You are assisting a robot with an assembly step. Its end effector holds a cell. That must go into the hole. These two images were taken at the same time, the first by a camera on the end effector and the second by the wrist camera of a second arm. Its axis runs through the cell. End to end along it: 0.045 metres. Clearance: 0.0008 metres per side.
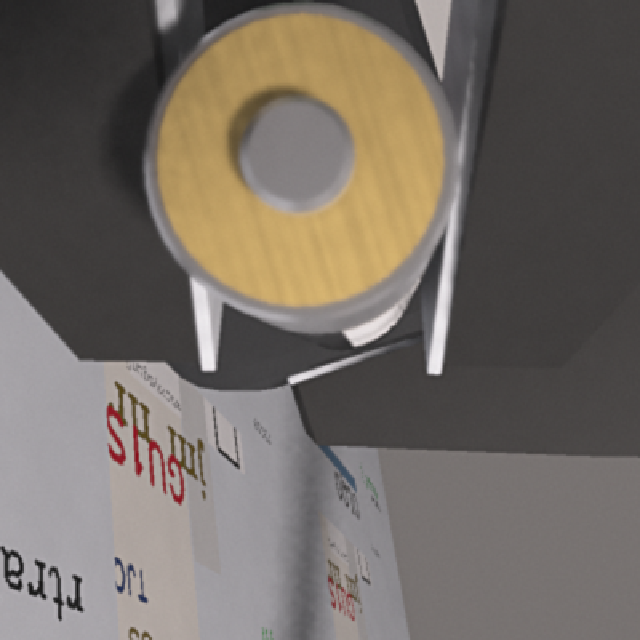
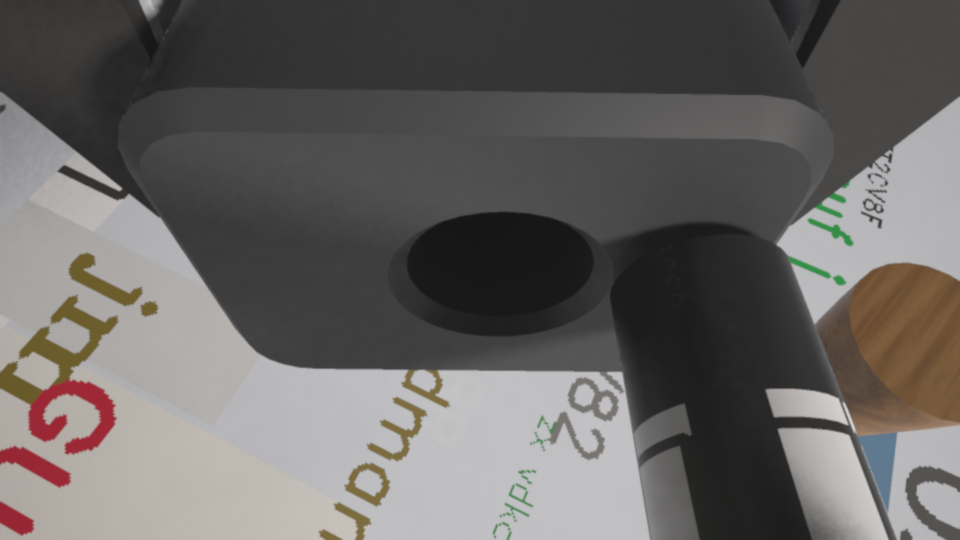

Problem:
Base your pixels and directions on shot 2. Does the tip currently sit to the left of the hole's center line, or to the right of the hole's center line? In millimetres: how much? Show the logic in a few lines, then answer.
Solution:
Tip at (695, 282), hole at (500, 283)
Gap along the axis ≈ 0.8 mm
Pushed straight in, it lands at (693, 271)
Its miss has a component of 193.1 px to the right
Scale that way ≈ 16.17 px/mm
Offset = 193.1 / 16.17 = 11.9 mm
=> 11.9 mm right
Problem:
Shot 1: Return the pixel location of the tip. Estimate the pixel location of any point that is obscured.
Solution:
(343, 284)
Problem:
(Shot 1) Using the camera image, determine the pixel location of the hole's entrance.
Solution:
(278, 149)
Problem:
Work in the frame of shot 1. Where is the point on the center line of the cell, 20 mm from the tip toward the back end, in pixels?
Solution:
(332, 252)
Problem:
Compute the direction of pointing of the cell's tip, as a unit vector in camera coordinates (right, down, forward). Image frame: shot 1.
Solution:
[0.04, -0.06, 1.00]
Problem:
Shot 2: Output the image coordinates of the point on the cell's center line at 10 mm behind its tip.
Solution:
(739, 444)
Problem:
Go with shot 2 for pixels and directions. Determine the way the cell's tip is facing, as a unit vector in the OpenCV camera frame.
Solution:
[-0.02, -0.82, 0.57]
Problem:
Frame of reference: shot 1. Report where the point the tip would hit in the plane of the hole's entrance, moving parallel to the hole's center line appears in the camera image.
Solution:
(344, 285)
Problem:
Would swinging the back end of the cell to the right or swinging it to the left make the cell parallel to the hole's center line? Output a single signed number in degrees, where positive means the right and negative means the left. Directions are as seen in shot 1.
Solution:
-1
